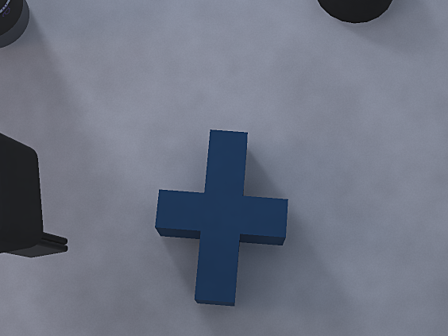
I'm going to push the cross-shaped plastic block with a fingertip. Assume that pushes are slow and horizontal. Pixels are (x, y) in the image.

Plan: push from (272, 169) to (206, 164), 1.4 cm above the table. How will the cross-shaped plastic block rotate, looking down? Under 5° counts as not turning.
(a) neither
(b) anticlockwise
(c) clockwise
b
